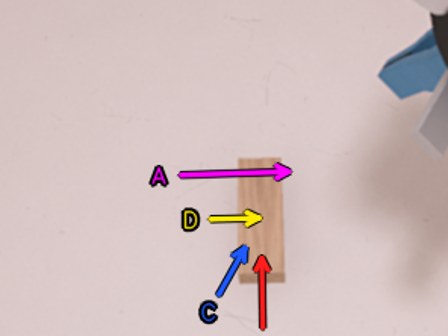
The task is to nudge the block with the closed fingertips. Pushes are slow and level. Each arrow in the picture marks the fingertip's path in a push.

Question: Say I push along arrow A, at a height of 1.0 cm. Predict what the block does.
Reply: It slides, and turns clockwise by about 50° (seen from above).

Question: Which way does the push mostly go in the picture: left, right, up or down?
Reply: right
